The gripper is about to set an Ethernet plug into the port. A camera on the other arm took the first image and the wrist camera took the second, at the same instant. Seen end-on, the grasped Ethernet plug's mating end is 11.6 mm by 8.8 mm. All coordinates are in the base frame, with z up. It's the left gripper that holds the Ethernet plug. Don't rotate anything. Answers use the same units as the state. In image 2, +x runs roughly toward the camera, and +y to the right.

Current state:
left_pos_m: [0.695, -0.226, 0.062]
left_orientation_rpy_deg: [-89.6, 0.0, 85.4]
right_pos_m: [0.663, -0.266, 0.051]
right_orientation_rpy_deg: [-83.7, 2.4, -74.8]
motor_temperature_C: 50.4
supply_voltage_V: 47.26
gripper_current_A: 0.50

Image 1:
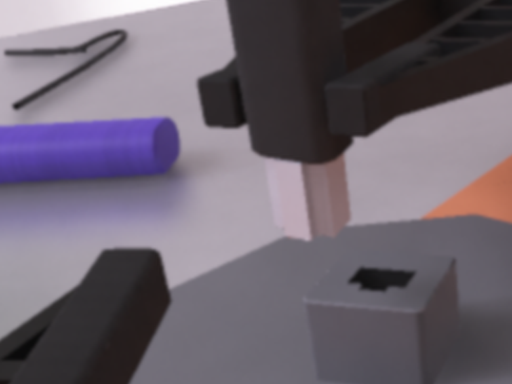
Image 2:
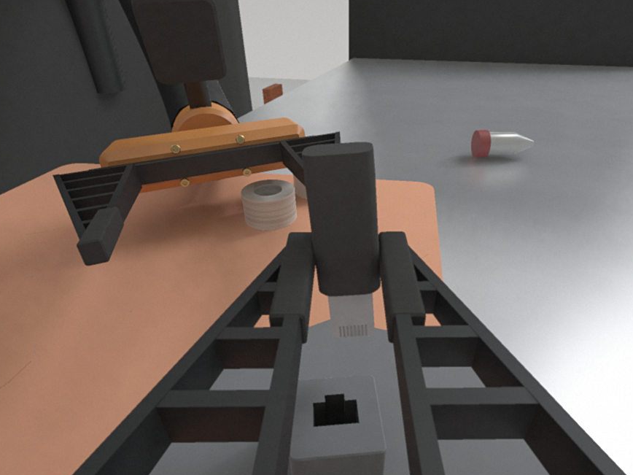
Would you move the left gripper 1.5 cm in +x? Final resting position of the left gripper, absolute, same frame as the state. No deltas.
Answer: [0.710, -0.226, 0.062]

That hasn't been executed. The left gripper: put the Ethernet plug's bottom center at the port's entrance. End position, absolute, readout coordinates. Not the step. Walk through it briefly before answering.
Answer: Now at [0.695, -0.226, 0.062]
Move by [0.014, -0.006, -0.017]
x: 0.695 + 0.014 = 0.709
y: -0.226 - 0.006 = -0.232
z: 0.062 - 0.017 = 0.045
=> [0.709, -0.232, 0.045]
